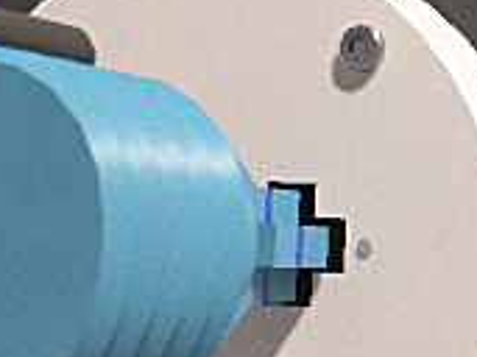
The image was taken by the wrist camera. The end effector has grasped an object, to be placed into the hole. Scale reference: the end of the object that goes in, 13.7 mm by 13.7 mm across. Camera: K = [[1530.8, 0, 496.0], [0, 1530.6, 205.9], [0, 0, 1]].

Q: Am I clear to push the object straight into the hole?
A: Yes. It's lined up and straight, so guide it straight in.
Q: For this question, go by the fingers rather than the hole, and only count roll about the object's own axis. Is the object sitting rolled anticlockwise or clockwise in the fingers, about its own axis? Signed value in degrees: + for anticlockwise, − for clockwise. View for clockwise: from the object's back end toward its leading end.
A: 0
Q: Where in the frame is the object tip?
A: (280, 245)
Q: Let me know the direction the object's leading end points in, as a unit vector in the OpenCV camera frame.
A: [0.35, 0.04, 0.94]
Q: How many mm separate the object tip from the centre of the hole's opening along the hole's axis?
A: 1.1 mm
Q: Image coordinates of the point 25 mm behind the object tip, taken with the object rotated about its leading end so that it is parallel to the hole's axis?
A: (171, 242)
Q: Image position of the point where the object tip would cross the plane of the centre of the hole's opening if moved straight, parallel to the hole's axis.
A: (284, 245)
